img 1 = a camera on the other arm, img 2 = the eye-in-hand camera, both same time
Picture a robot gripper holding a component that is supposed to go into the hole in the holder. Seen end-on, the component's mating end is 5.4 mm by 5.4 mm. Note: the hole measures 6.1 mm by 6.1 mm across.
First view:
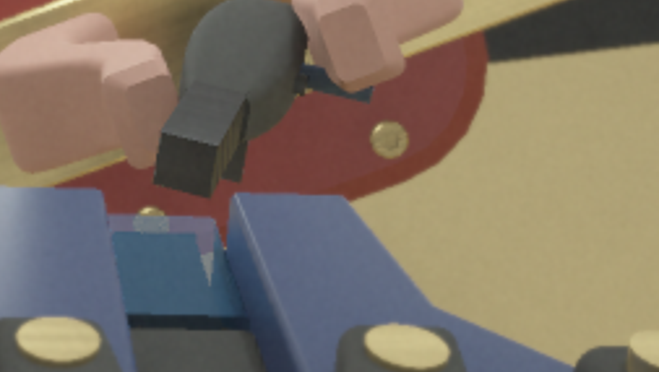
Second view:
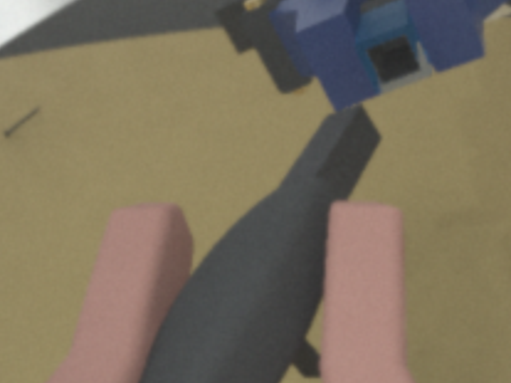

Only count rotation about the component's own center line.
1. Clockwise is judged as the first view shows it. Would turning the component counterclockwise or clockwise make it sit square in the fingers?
Counterclockwise
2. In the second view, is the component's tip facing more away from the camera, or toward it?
Away
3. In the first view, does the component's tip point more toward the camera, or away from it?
Toward
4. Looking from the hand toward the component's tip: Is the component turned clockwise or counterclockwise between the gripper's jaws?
Counterclockwise
